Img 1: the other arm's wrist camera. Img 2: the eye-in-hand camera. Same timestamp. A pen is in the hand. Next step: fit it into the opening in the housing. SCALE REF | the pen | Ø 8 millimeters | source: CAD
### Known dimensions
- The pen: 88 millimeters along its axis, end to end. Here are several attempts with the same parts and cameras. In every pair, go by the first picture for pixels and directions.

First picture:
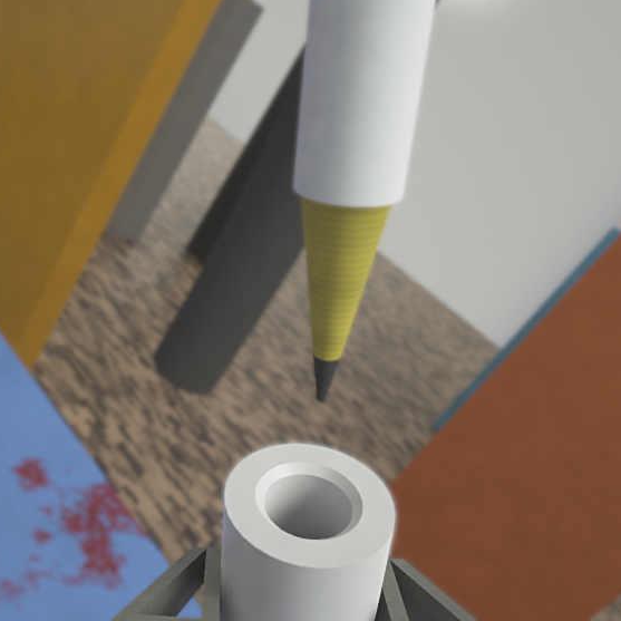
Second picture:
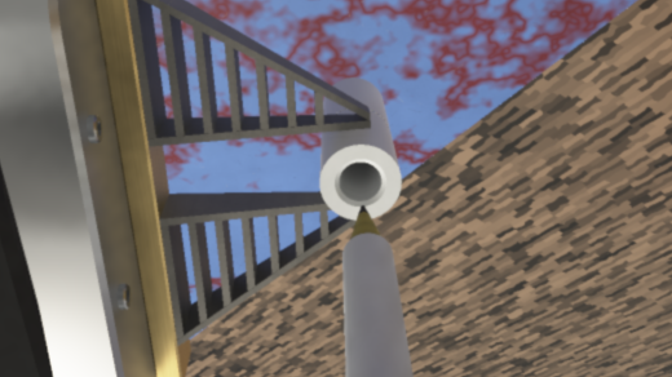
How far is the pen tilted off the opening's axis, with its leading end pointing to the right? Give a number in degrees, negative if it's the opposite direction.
0

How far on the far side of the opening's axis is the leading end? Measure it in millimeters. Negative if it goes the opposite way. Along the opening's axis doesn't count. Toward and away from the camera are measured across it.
0.0

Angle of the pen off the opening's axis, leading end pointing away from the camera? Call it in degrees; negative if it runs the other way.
0
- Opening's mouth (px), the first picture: (308, 498)
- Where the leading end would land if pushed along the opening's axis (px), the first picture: (308, 498)
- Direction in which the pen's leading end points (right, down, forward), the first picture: [-0.03, 0.90, 0.44]

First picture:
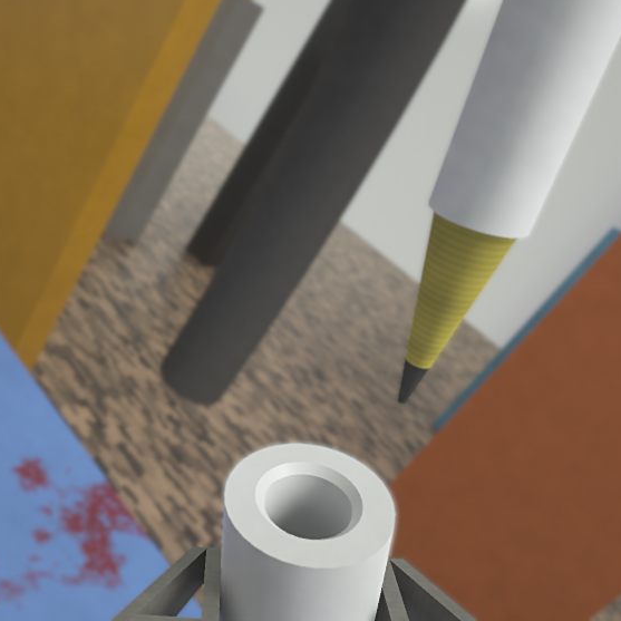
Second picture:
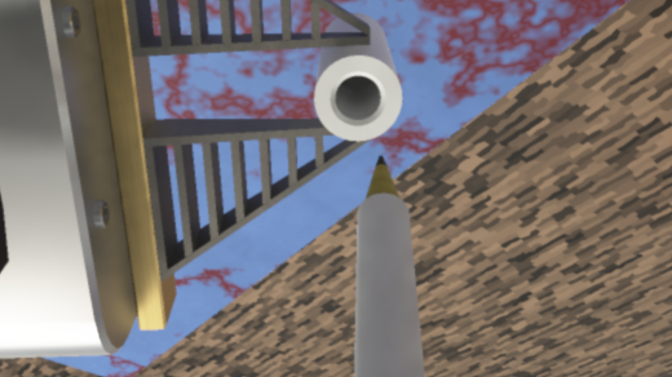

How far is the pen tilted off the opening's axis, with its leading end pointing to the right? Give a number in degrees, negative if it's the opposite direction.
-9

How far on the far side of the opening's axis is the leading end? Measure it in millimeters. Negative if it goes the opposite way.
5.7
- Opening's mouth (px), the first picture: (308, 498)
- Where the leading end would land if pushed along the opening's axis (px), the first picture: (387, 475)
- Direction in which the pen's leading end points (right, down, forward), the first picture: [-0.19, 0.87, 0.47]
